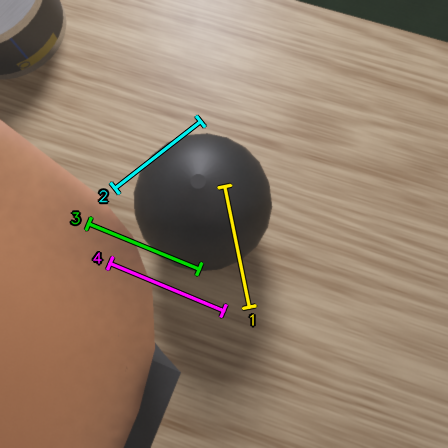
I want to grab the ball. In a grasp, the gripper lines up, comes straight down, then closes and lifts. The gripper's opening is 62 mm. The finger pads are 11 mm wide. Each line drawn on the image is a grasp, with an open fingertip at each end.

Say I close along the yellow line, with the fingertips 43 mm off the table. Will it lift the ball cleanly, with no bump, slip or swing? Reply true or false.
false
